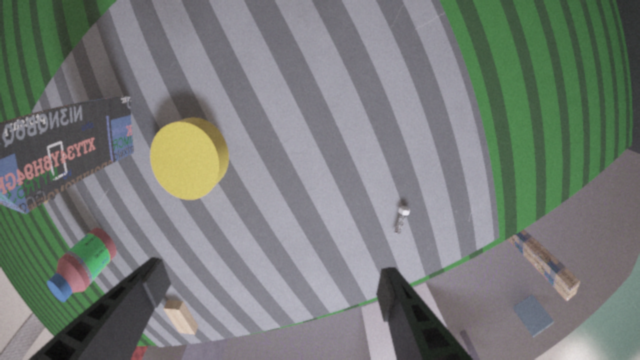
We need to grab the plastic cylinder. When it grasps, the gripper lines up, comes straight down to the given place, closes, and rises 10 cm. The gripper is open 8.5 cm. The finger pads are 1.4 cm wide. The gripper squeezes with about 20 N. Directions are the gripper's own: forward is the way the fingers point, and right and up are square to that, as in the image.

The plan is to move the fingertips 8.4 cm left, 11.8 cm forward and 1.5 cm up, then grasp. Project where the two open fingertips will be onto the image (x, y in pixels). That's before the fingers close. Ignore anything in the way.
(149, 158) and (237, 156)

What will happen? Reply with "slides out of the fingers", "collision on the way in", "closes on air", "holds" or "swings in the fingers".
holds

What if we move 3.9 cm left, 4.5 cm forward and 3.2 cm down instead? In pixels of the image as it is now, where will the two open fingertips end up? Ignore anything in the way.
(161, 258) and (288, 269)

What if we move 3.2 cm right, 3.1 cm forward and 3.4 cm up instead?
(248, 169) and (438, 171)

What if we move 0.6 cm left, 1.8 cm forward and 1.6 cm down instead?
(182, 271) and (353, 279)

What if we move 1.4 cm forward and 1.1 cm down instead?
(186, 269) and (368, 277)
